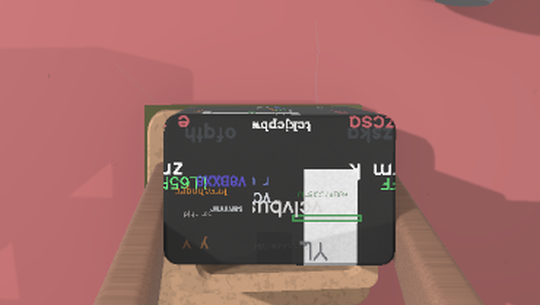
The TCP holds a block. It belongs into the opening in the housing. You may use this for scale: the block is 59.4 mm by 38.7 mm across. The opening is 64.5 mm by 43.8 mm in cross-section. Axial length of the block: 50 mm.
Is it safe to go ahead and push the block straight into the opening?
No. Tilt the block's back end 7 degrees to the right, pivoting on its leading end. Move the block 11 mm to the right and 26 mm toward the bottom of the picture. Then guide it straight in.
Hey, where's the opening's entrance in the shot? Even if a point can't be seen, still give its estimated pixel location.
(282, 218)
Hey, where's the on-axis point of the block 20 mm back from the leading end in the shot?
(273, 172)
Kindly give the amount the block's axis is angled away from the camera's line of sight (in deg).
8
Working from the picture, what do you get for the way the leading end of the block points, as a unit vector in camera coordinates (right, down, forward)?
[0.00, -0.01, 1.00]
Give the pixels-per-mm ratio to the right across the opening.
2.5
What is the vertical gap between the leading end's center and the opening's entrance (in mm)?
33
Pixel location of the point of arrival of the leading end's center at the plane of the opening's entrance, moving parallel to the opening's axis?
(255, 152)
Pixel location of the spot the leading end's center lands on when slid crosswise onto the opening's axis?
(300, 239)
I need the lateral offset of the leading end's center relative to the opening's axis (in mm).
28
